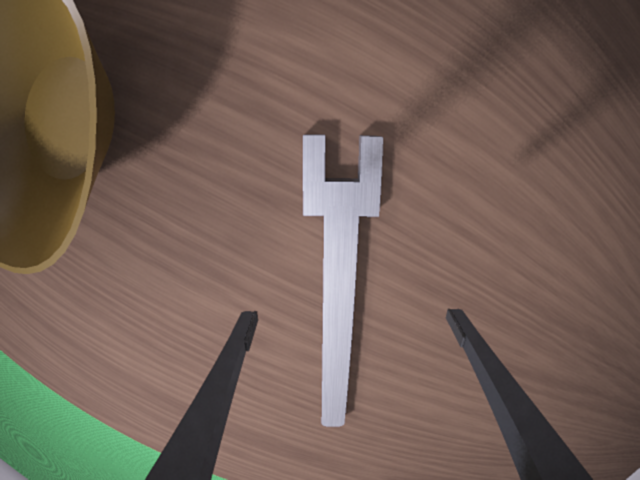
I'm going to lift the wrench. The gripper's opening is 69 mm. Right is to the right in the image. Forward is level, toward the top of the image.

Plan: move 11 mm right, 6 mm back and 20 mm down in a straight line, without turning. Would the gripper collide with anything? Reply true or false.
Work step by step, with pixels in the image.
Path of the gripper's tip: (354, 316) to (376, 300)
Height above the table: 71 mm to 50 mm
Nothing is in the way.
Answer: false
